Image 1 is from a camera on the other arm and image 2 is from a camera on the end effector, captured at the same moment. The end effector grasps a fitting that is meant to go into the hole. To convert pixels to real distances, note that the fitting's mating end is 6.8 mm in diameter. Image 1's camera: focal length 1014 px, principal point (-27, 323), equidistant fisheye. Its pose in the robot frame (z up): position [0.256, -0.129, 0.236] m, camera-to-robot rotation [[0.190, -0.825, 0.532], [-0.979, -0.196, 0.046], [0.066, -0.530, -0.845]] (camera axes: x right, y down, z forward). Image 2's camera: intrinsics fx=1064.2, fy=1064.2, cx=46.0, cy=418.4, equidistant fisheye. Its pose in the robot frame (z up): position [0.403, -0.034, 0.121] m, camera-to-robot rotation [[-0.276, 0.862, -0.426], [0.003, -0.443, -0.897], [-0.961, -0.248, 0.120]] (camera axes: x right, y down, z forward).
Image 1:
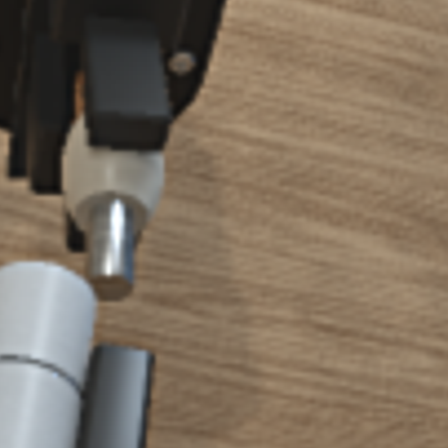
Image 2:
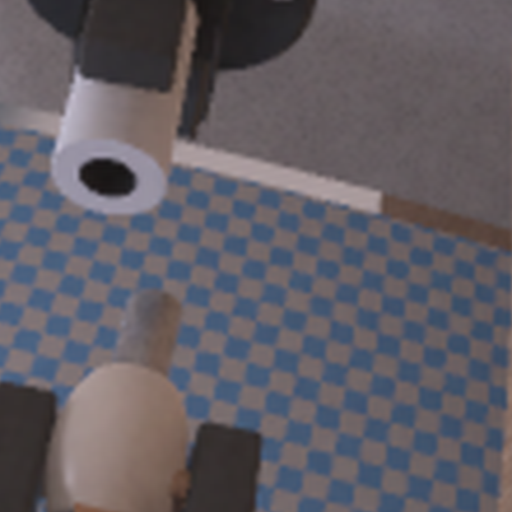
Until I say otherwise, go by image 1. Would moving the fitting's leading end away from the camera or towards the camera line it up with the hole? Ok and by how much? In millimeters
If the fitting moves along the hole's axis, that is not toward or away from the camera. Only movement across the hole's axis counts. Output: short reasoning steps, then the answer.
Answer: Image 1: tip at (109, 288), hole at (39, 299)
Image 2: tip at (155, 306), hole at (108, 178)
Let g be the gap along the axis, d the offset away from image 1's camera, and s the offset to the right in image 1
s ≈ 8.5 mm
In image 1 it looks 3.2 mm out along the axis: 0.78 g - 0.62 d + 0.03 s = 3.2
In image 2 it looks 9.0 mm across the axis (right is positive): 1.0 d + 0.03 s = 9.0
Solving: g = 10.7 mm, d = 8.7 mm
Answer: 8.7 mm towards
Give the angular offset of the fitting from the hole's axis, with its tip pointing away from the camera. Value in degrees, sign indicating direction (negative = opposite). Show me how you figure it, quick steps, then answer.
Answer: Tip at (109, 288)
20 mm back along its center line: (112, 177)
If it were straight, that would be at (122, 183)
The difference has a component of 5.1 px towards the camera
At about 4.88 px/mm, that's 5.1 / 4.88 = 1.0 mm
Its tail end leans asin(1.0 / 20) = 3° that way, so its tip points away from the camera
Answer: 3
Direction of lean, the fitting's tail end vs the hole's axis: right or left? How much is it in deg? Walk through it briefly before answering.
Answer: Tip at (109, 288)
20 mm back along its center line: (112, 177)
If it were straight, that would be at (122, 183)
The difference has a component of 10.9 px left
At about 6.84 px/mm, that's 10.9 / 6.84 = 1.6 mm
Its tail end leans asin(1.6 / 20) = 5° that way, so its tip points right
Answer: 5° left
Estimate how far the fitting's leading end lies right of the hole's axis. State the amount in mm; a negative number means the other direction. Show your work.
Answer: Tip at (109, 288), hole at (39, 299)
Gap along the axis ≈ 10.7 mm
Pushed straight in, it lands at (100, 352)
Its miss has a component of 68.5 px right
Scale that way ≈ 8.07 px/mm
Offset = 68.5 / 8.07 = 8.5 mm
Answer: 8.5
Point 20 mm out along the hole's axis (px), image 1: (61, 183)
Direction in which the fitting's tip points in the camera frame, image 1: [-0.11, 0.83, -0.55]
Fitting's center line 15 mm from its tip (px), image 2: (129, 410)
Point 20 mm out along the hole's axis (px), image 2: (75, 319)
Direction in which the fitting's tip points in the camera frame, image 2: [0.25, -0.83, 0.50]
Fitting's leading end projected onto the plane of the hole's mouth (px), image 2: (169, 235)
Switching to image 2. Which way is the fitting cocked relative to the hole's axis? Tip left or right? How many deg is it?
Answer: 3° right
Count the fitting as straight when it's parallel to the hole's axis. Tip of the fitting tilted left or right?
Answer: Right
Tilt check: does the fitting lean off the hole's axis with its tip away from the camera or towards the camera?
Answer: Away
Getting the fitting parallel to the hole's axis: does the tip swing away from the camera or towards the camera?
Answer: Towards
